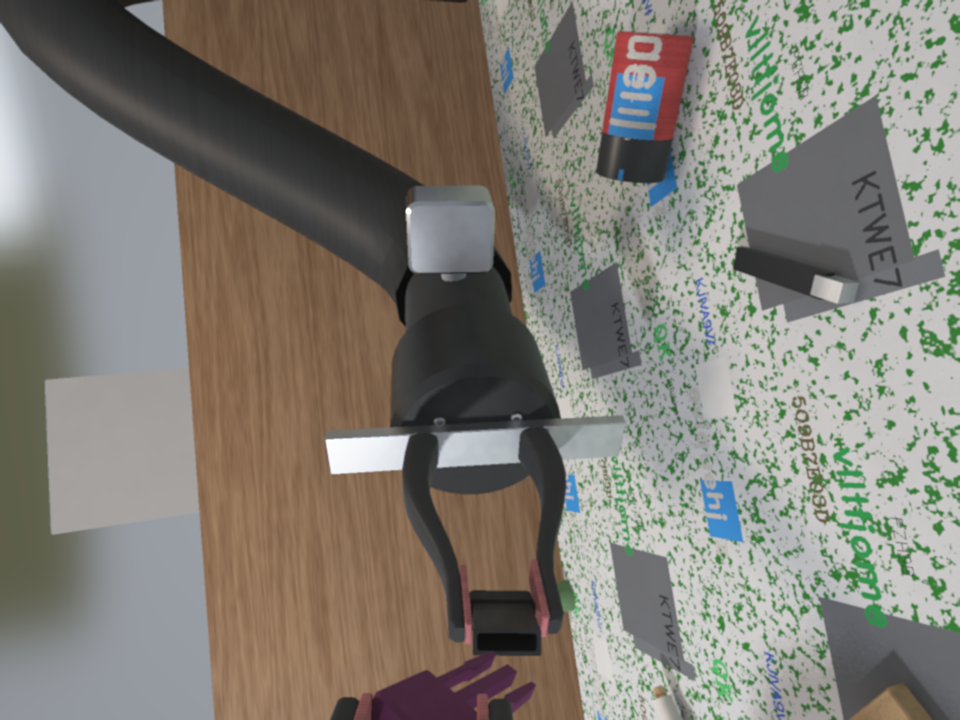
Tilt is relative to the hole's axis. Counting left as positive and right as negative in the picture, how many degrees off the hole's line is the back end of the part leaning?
31°
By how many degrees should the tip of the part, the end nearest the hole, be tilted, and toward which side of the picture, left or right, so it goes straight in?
31° to the left
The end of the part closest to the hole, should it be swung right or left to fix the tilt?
It should be swung left.
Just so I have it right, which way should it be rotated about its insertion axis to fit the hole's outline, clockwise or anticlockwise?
Anticlockwise
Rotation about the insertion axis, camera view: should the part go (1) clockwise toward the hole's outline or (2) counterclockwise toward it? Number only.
2
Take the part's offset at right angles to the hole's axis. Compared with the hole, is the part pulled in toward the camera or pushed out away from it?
Pushed out
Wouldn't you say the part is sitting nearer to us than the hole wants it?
No
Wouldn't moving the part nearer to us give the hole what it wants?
Yes
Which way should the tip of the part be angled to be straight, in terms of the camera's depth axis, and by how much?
Toward the camera, 10°
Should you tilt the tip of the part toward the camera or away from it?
toward
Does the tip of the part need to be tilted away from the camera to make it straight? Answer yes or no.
no
